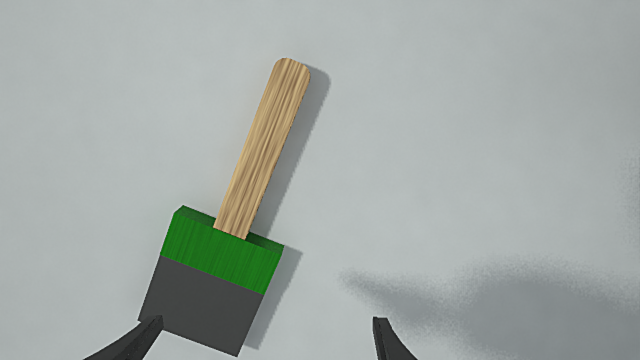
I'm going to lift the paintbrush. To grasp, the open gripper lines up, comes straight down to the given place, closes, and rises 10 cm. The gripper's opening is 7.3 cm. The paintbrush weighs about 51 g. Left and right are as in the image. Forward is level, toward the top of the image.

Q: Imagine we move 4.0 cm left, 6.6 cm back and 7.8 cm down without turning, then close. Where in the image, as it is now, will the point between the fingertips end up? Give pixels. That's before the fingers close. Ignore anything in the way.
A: [224, 339]

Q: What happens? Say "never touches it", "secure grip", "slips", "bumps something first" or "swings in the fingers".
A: slips

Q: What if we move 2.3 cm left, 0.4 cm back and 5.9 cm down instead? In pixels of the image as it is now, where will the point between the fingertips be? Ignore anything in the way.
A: [239, 258]
